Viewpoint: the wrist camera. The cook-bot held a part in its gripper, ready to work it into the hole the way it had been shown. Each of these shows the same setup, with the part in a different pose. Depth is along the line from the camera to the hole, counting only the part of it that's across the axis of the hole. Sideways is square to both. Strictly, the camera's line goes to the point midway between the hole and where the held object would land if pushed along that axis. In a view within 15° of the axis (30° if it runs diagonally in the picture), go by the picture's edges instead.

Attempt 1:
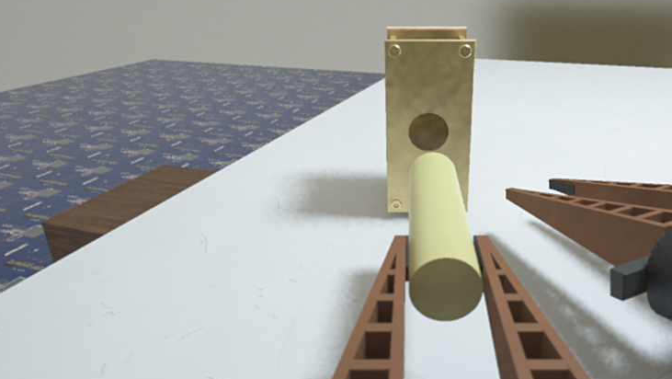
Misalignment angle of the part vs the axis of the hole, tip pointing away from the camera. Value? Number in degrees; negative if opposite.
1

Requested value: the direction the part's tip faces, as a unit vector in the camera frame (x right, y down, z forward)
[0.00, -0.35, 0.94]

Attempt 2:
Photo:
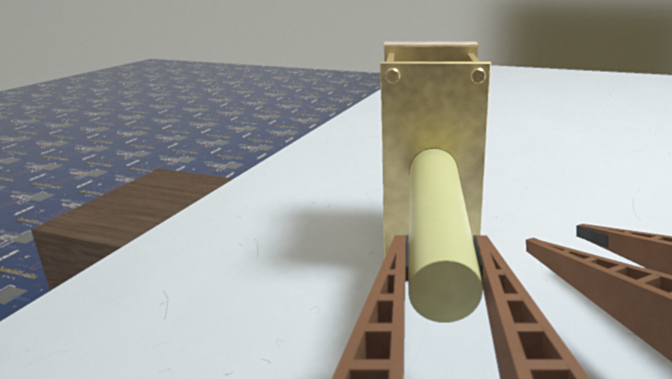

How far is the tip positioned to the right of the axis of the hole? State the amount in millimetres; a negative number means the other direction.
0.1

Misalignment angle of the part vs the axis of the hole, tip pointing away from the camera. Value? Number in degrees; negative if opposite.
0

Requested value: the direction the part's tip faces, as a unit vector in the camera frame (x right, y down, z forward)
[0.01, -0.38, 0.93]

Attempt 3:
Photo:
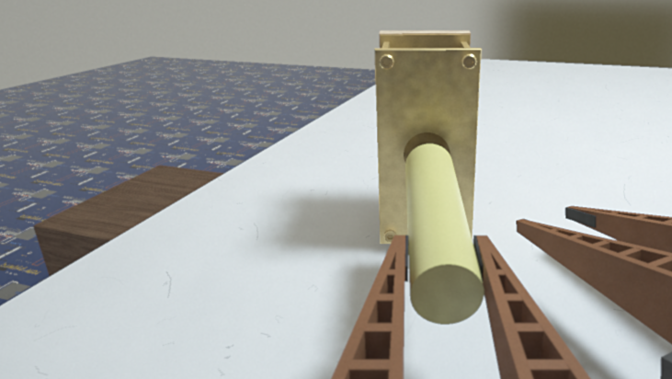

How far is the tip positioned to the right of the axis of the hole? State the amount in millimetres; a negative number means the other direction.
0.5

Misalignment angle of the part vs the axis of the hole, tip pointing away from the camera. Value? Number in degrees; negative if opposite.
-2

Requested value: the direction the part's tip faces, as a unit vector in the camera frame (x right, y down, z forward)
[-0.02, -0.41, 0.91]

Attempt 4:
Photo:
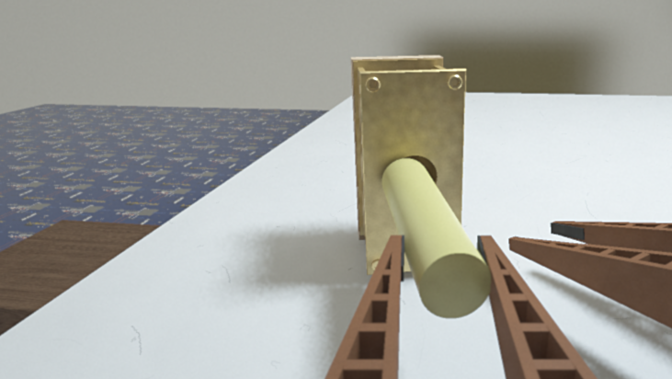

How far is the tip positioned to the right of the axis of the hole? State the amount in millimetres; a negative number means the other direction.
-4.4

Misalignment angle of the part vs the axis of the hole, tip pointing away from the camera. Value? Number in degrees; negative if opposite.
0

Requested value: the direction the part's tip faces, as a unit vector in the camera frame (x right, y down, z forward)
[-0.16, -0.31, 0.94]

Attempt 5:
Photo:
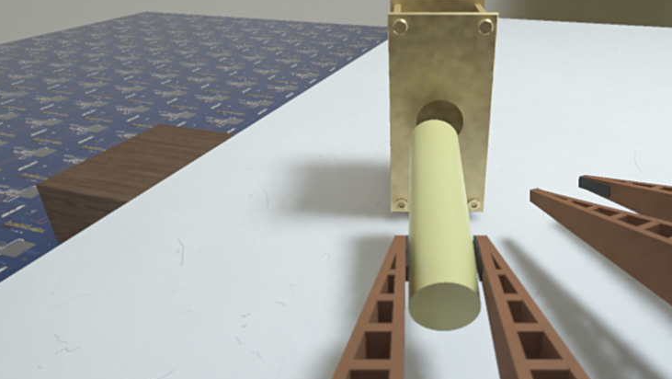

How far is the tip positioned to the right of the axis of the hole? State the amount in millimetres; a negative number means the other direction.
-3.9

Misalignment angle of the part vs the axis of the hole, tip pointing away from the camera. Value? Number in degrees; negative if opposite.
-8

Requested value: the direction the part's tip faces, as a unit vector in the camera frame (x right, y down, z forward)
[0.00, -0.57, 0.82]

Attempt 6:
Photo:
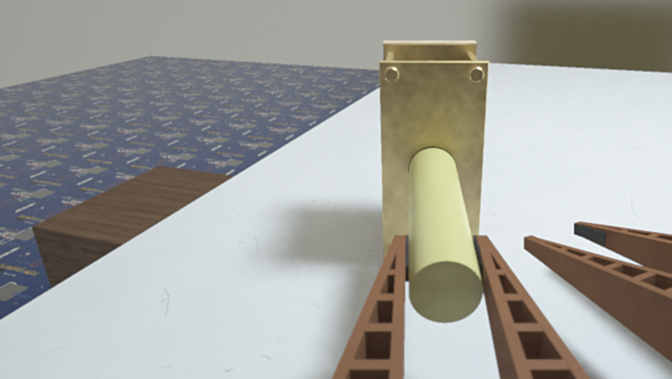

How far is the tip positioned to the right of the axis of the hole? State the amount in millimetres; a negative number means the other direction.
0.1

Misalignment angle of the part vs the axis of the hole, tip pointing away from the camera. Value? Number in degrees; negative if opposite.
0

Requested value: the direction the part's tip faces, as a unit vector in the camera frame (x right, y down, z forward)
[0.00, -0.38, 0.92]

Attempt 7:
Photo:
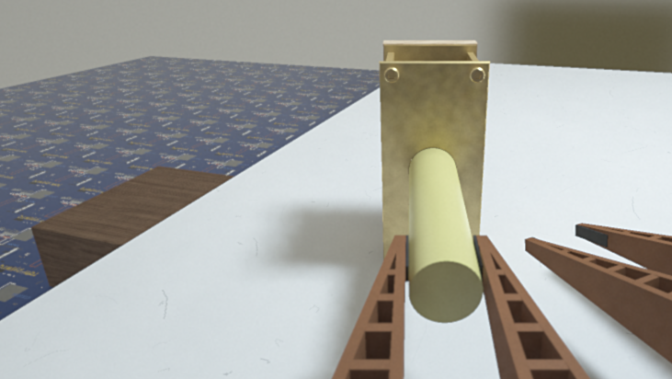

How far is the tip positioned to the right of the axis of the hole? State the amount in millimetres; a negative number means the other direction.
0.0

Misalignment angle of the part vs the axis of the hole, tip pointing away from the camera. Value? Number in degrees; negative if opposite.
0

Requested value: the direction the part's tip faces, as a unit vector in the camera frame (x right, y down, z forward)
[0.00, -0.38, 0.92]

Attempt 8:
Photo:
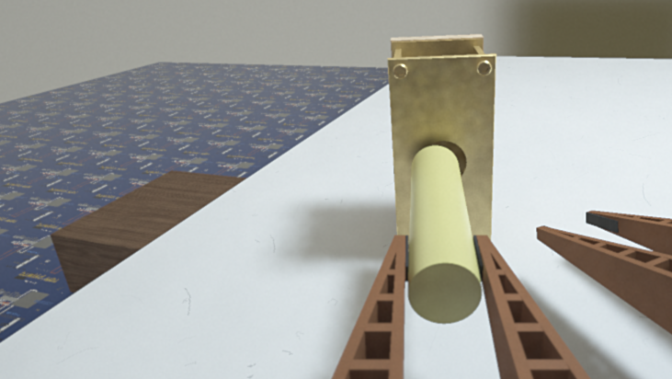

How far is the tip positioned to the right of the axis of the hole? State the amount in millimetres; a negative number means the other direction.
-4.1

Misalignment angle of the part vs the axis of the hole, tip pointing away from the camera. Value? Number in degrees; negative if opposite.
-1

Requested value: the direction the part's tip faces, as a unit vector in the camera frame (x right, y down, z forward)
[0.01, -0.40, 0.92]
